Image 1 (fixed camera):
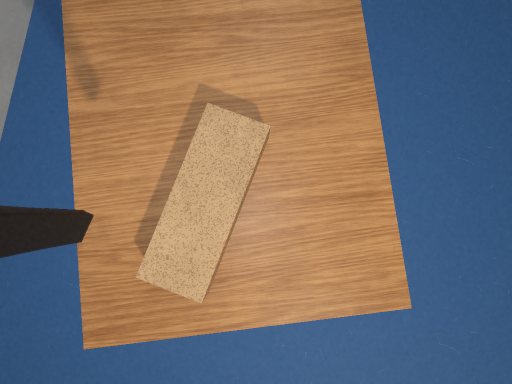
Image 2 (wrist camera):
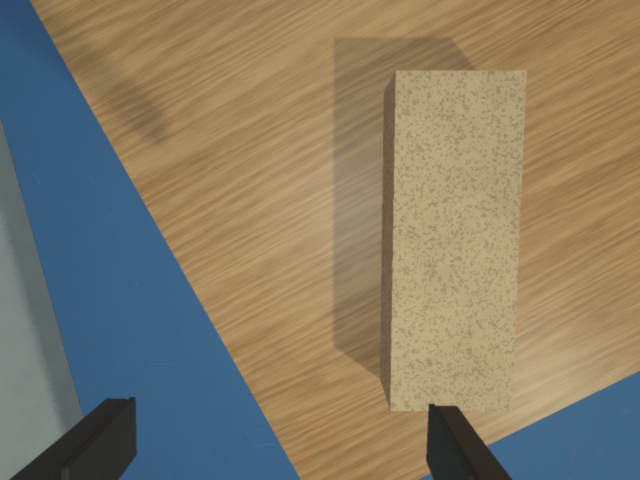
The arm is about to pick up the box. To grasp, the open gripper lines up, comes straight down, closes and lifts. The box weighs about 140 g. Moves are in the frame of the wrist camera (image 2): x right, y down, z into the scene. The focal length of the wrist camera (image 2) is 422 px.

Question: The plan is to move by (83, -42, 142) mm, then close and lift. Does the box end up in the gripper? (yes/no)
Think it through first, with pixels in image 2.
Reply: Open fingertips: (369, 257) and (502, 260)
Their height above the table: 14 mm
Way in: clear.
The fingers overlap it by 30 mm from their tips.
Width at the pads: 69 mm
Once gripped, the pads press on it head-on.
Weight: about 140 g
Center of mass: (444, 243), 12 mm horizontally from the middle of where it's gripped
The pads can hold that.
Answer: yes

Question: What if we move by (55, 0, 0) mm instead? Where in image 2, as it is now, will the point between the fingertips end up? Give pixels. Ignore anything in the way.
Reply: (474, 428)
